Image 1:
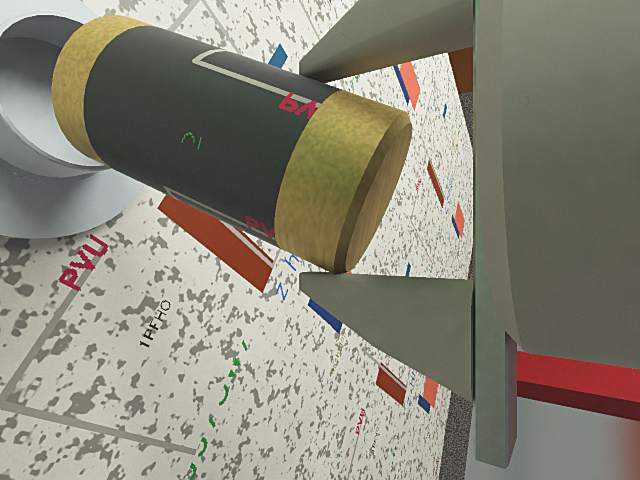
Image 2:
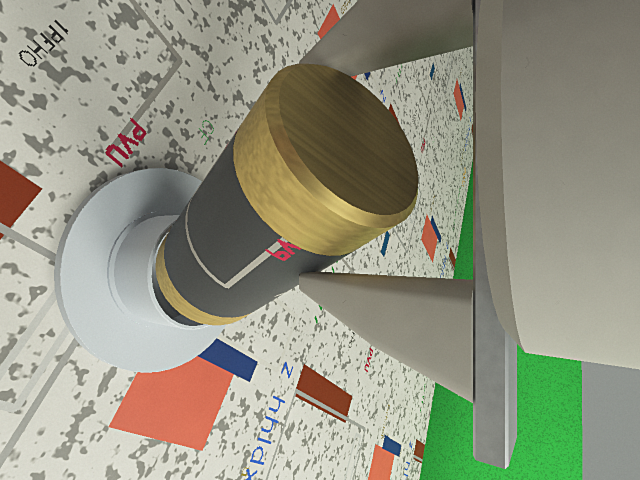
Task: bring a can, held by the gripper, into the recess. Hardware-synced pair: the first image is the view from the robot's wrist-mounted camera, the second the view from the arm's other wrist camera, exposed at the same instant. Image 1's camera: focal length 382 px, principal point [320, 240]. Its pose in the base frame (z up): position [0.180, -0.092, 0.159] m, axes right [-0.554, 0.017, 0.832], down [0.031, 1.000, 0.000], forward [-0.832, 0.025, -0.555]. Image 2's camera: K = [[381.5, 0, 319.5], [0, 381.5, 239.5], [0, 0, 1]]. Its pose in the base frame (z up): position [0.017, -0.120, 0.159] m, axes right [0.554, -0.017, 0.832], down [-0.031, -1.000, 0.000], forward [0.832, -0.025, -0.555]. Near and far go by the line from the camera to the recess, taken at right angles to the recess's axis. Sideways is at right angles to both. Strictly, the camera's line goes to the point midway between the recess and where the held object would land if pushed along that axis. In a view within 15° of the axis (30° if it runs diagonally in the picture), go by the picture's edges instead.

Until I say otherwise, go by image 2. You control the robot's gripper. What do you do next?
Tilt the can's rear end 21° toward the bottom of the picture and 21° to the far side, pivoting on its leading end. Move the can 4.6 mm to the far side. Then slide it straight in.
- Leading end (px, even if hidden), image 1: [117, 92]
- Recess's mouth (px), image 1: [81, 94]
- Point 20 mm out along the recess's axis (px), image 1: [115, 79]
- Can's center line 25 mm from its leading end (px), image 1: [182, 119]
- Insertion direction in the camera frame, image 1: [-0.83, 0.00, 0.55]
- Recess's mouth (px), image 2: [201, 271]
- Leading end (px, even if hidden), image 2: [213, 271]
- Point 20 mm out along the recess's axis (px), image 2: [235, 273]
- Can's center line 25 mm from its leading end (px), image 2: [239, 246]
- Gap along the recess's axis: 12.4 mm
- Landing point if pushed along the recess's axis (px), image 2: [192, 269]
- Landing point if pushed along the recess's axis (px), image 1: [96, 101]
